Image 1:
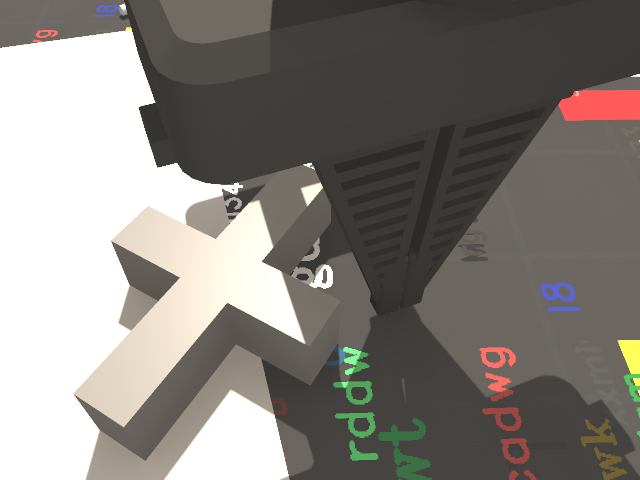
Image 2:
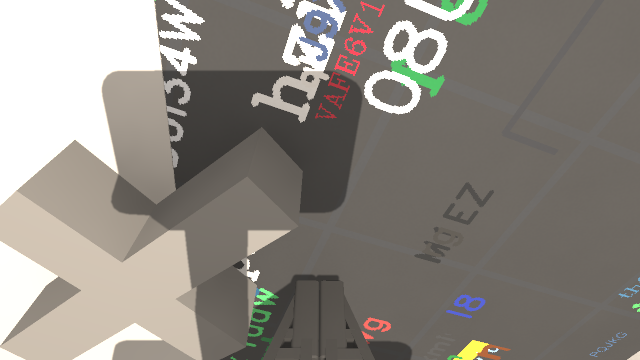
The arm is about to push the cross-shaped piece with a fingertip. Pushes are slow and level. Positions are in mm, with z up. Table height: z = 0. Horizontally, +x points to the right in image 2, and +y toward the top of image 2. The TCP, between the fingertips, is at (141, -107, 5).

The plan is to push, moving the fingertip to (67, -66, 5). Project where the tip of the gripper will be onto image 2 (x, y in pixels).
(56, 188)

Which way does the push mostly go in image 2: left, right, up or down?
left

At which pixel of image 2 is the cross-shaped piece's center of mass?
(145, 262)

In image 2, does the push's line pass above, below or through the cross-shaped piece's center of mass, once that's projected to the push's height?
Above it

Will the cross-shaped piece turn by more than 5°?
Yes.

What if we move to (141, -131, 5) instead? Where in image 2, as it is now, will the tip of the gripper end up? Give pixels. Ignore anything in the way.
(319, 329)

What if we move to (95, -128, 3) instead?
(198, 319)
